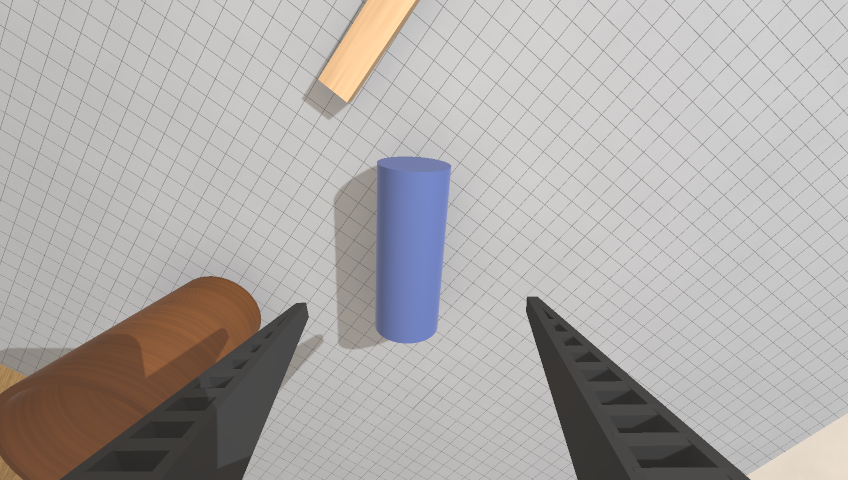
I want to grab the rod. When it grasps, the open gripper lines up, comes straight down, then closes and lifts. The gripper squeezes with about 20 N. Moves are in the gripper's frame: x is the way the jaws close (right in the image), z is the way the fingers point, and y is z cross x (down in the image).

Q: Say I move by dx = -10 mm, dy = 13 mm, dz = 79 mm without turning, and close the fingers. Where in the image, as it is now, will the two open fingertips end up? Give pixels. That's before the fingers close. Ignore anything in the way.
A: [337, 252] and [475, 247]

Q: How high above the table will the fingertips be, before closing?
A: 21 mm

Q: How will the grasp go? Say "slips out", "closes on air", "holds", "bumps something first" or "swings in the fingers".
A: holds

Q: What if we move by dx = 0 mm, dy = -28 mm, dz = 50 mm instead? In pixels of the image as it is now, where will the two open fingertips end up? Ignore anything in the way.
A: [331, 193] and [504, 186]

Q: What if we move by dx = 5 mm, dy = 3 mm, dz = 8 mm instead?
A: [330, 305] and [536, 299]

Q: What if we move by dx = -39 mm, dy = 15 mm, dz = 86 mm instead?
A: [291, 252] and [423, 248]

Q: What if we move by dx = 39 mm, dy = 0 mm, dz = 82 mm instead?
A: [425, 225] and [567, 219]

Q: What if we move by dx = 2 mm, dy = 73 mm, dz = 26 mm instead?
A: [353, 410] and [511, 408]

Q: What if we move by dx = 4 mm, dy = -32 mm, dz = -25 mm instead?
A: [270, 256] and [568, 247]

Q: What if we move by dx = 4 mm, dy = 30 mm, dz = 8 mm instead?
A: [335, 364] and [527, 360]

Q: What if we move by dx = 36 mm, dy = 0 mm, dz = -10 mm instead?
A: [406, 324] and [648, 318]
